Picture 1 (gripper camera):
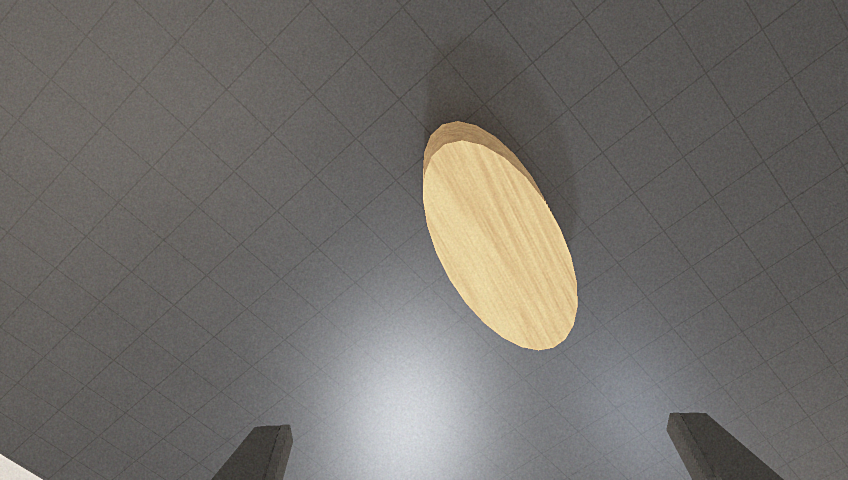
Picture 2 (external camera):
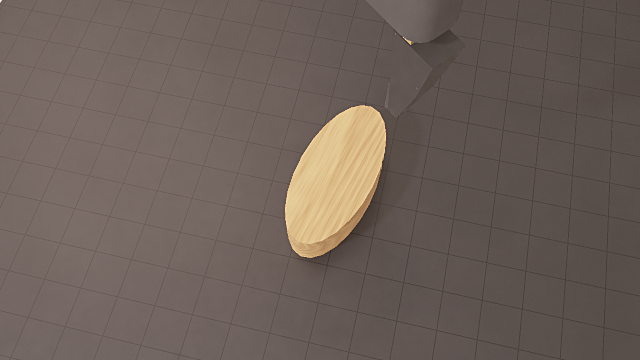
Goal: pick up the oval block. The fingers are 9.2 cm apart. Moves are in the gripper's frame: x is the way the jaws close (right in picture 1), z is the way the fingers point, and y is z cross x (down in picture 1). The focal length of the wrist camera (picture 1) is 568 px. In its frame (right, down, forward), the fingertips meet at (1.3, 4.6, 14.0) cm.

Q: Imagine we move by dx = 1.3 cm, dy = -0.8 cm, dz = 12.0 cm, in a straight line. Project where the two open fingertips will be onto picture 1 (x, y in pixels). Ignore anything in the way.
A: (377, 210) and (591, 202)

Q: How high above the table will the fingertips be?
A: 1.8 cm

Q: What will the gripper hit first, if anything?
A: Nothing
